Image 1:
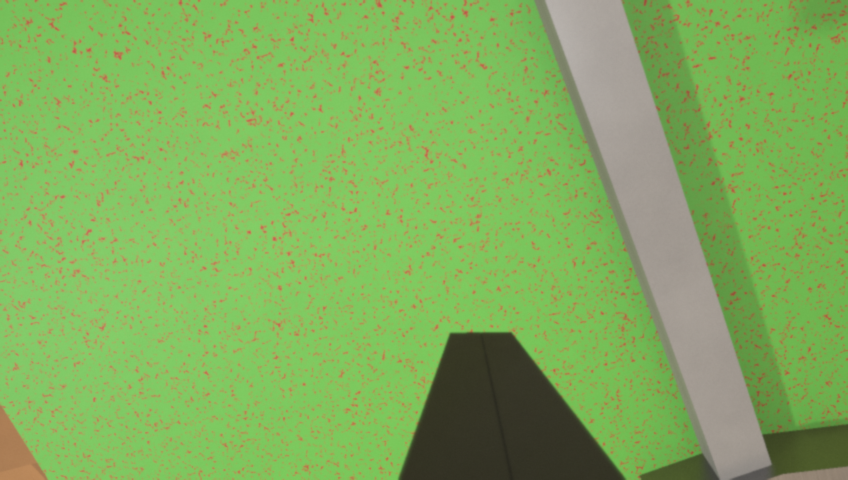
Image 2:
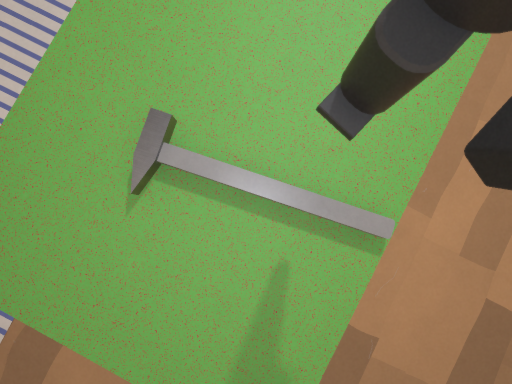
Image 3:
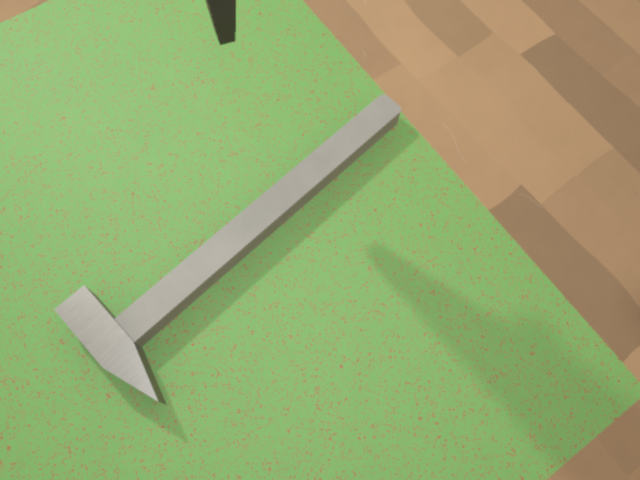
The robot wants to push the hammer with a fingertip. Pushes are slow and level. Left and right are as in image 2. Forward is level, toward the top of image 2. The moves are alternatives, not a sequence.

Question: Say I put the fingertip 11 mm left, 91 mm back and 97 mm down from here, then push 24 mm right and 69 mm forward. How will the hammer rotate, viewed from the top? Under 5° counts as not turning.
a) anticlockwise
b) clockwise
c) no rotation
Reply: a

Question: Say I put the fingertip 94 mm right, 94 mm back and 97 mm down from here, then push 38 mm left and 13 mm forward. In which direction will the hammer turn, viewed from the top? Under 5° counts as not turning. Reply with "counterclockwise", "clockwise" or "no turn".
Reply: no turn

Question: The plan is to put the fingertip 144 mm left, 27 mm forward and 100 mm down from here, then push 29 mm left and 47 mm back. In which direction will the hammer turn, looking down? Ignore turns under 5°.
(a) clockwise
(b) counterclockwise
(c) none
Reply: b

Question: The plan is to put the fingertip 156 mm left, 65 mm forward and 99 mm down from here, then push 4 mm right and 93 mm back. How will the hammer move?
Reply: It slides along with almost no turn.
